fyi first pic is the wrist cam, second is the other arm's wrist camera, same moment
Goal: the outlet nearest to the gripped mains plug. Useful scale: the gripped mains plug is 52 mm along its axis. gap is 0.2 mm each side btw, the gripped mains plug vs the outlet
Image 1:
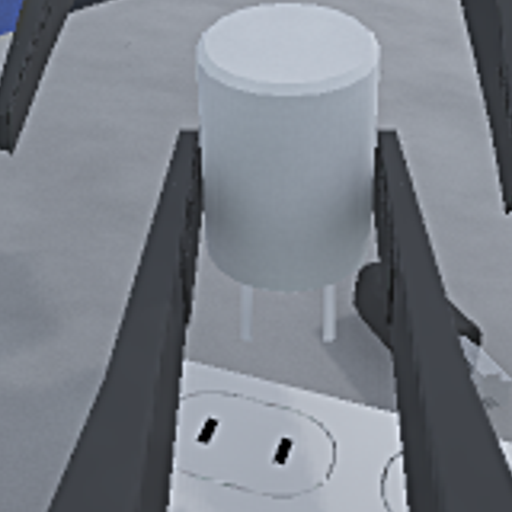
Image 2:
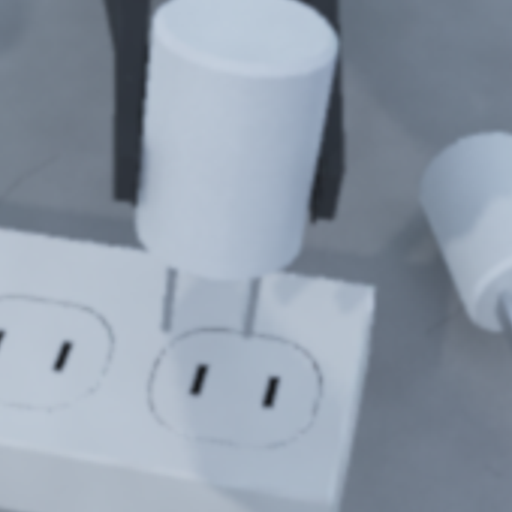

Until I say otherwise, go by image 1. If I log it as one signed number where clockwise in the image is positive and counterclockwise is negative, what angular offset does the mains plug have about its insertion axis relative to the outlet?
-13°

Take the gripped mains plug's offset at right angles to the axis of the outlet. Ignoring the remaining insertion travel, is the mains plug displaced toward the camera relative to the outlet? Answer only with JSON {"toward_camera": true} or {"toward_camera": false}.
{"toward_camera": false}

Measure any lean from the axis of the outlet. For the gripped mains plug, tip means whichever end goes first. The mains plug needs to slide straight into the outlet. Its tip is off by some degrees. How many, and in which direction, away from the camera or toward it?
13 degrees, away from the camera.

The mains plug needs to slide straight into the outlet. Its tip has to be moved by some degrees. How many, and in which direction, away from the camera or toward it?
13 degrees, toward the camera.

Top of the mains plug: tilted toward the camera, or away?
Toward

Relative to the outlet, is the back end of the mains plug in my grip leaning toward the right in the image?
No

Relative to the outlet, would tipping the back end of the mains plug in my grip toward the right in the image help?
Yes

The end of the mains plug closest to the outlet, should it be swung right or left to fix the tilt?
It should be swung left.

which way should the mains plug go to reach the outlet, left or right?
left
